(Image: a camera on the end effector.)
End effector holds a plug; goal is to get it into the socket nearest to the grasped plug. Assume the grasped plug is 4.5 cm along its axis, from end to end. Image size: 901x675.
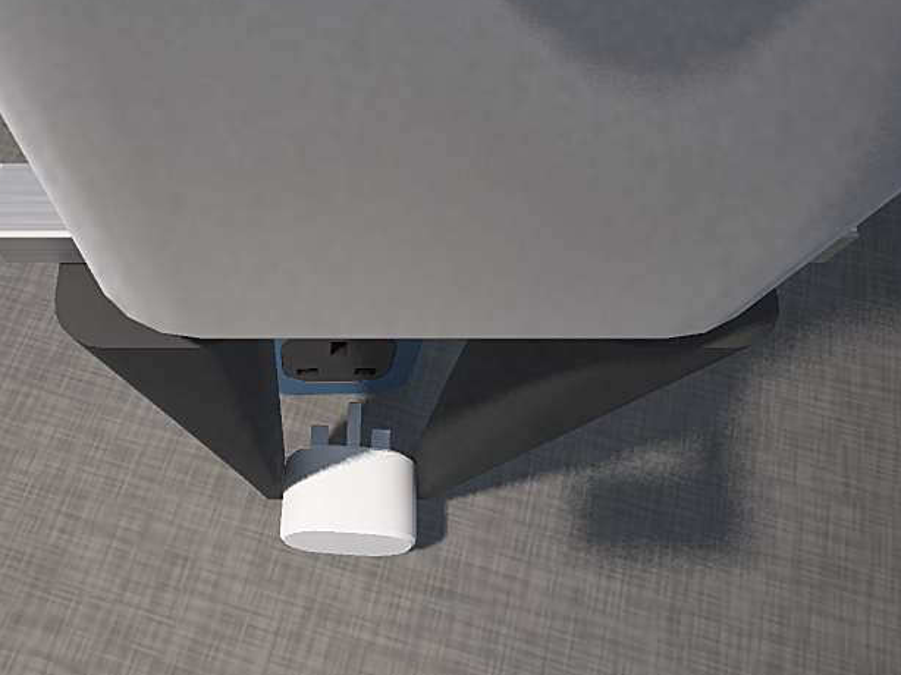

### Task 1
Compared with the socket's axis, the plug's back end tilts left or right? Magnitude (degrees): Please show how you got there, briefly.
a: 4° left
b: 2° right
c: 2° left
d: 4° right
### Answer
Leading end at [352, 417]
30 mm back along its center line: [348, 499]
If it were straight, that would be at [355, 500]
The difference has a component of 6.5 px left
At about 3.03 px/mm, that's 6.5 / 3.03 = 2.1 mm
Its back end leans asin(2.1 / 30) = 4° that way, so its leading end points right
Answer: a

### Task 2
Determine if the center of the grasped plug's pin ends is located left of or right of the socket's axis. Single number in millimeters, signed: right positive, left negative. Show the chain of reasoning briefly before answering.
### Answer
Leading end at [352, 417], socket at [337, 359]
Gap along the axis ≈ 23.7 mm
Pushed straight in, it lands at [350, 356]
Its miss has a component of 12.8 px right
Scale that way ≈ 2.77 px/mm
Offset = 12.8 / 2.77 = 4.6 mm
Answer: +4.6

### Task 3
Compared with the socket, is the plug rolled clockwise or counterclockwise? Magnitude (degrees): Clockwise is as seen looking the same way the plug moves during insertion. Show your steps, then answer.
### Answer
Across its leading end, its midline runs from [311, 414] to [393, 419]
Matched to the socket, that would run from [311, 414] to [393, 419]
So it's rolled about 0°
Answer: 0°

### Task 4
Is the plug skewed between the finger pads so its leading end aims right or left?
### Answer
Right

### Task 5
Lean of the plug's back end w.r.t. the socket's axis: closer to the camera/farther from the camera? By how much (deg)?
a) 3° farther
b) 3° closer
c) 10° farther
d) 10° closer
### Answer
b

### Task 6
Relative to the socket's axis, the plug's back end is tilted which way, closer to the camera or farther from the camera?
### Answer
Closer

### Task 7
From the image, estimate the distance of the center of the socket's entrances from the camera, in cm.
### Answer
21.0 cm

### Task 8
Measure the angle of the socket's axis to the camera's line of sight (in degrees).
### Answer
61°
